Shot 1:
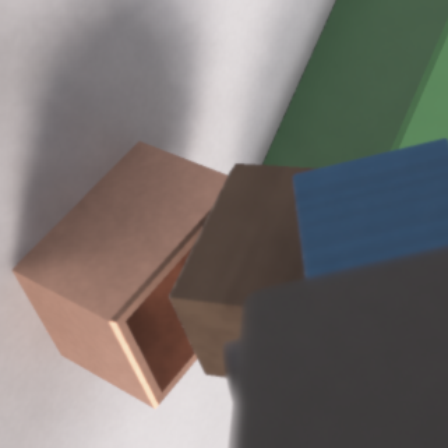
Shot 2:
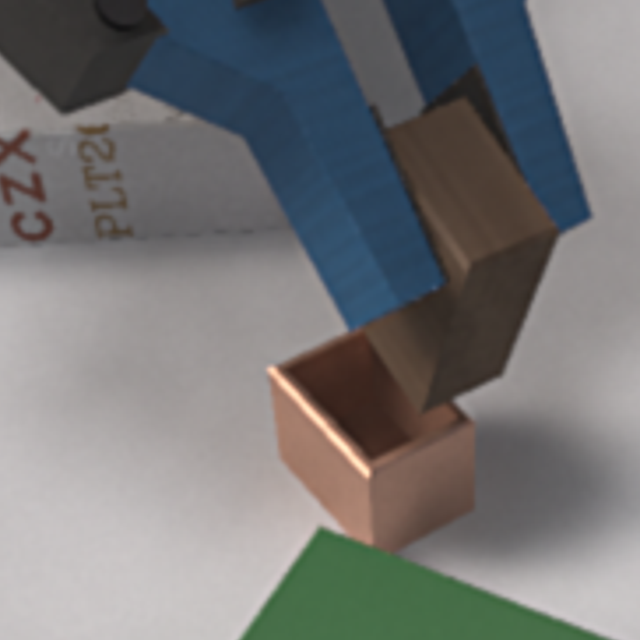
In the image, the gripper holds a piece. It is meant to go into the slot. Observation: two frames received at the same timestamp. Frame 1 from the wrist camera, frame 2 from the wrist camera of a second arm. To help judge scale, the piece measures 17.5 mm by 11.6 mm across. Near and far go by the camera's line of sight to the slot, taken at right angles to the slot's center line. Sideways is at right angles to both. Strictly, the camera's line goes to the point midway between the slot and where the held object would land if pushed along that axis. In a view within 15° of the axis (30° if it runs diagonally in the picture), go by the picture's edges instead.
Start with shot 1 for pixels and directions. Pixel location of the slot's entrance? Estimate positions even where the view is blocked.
[199, 295]

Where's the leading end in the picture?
[215, 266]

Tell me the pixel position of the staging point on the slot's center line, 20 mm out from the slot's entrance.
[355, 369]

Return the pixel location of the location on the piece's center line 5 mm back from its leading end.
[261, 271]

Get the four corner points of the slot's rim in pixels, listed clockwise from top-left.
[236, 197], [263, 271], [161, 393], [125, 321]

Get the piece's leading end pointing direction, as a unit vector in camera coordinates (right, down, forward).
[-0.90, -0.04, 0.44]

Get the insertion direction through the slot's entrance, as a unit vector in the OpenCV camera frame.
[-0.75, -0.26, 0.61]

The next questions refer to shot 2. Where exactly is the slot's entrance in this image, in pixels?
[370, 393]

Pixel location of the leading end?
[419, 337]

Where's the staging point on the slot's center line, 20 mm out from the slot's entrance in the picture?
[362, 251]

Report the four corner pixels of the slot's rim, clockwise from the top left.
[284, 368], [370, 327], [458, 417], [371, 462]

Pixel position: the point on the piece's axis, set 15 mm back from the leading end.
[444, 257]

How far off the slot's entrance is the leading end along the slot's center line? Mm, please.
5 mm

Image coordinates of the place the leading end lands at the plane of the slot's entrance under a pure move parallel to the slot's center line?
[420, 368]

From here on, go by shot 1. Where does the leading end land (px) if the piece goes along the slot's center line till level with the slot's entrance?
[180, 250]

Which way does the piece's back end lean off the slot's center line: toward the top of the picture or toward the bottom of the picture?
Up

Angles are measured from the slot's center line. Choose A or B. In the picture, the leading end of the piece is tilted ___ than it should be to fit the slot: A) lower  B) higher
A

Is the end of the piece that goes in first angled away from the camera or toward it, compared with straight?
toward

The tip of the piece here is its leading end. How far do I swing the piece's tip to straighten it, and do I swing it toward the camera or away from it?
7.6°, away from the camera

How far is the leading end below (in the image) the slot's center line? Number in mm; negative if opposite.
-3

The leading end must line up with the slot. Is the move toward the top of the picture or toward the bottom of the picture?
Down

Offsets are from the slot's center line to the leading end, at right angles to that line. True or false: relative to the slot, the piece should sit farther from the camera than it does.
True

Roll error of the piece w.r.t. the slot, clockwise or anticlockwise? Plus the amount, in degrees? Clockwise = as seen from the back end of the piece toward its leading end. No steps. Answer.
1.0° clockwise
